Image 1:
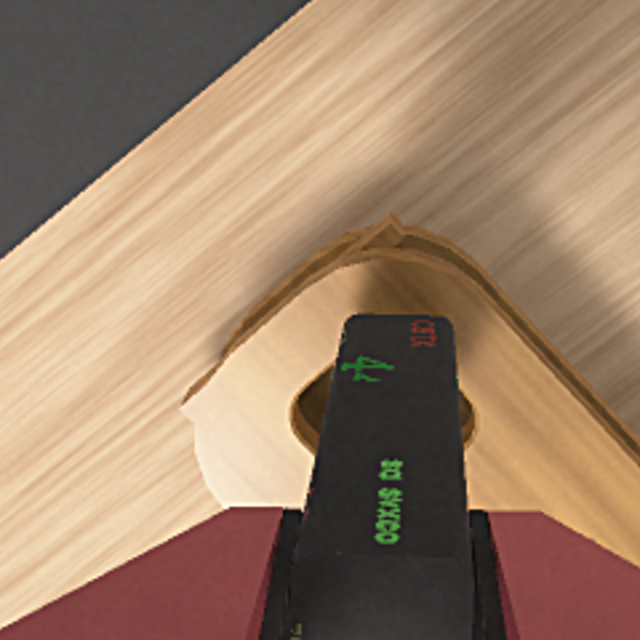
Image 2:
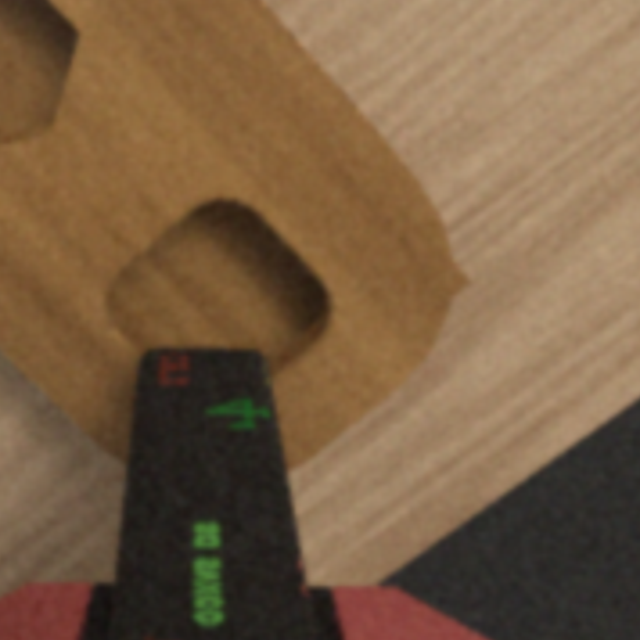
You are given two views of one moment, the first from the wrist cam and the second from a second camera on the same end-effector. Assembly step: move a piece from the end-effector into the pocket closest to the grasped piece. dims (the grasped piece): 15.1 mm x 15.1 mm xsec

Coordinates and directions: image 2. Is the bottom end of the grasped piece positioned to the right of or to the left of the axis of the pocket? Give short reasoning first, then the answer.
Tip at (202, 409), pocket at (219, 309)
Gap along the axis ≈ 5.5 mm
Pushed straight in, it lands at (202, 390)
Its miss has a component of 18.4 px to the left
Scale that way ≈ 8.38 px/mm
Offset = 18.4 / 8.38 = 2.2 mm
=> Left
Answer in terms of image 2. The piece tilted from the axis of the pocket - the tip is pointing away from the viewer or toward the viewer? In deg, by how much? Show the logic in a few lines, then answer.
Tip at (202, 409)
30 mm back along its center line: (206, 535)
If it were straight, that would be at (202, 538)
The difference has a component of 2.5 px toward the viewer
At about 9.71 px/mm, that's 2.5 / 9.71 = 0.3 mm
Its rear end leans asin(0.3 / 30) = 1° that way, so its tip points away from the viewer
=> 1 degree away
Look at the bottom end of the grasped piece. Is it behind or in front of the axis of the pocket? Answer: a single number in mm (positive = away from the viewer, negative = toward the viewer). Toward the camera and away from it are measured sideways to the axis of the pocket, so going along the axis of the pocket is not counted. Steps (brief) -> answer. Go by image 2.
Image 2: tip at (202, 409), pocket at (219, 309)
Image 1: tip at (397, 366), pocket at (384, 419)
Let g be the gap along the axis, d the offset away from image 2's camera, and s the offset to the right in image 2
s ≈ -2.2 mm
In image 2 it looks 11.4 mm out along the axis: 0.32 g + 0.95 d + 0.02 s = 11.4
In image 1 it looks -7.2 mm out along the axis: 0.42 g - 0.91 d + 0.06 s = -7.2
Solving: g = 5.4 mm, d = 10.2 mm
=> 10.2
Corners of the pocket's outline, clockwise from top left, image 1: (276, 413), (389, 317), (491, 424), (379, 516)
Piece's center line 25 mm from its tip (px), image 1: (392, 450)
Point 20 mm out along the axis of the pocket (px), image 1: (380, 486)
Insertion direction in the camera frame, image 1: [0.01, -0.23, 0.97]
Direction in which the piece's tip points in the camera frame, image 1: [0.02, -0.24, 0.97]
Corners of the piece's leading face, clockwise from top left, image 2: (137, 347), (269, 348), (265, 468), (137, 468)
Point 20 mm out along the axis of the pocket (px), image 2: (222, 372)
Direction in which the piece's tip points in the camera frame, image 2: [-0.03, -0.26, 0.97]
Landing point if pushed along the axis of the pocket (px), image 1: (398, 352)
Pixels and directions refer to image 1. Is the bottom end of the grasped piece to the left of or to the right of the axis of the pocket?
Right
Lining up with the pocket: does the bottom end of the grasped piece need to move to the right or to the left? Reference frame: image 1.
Left
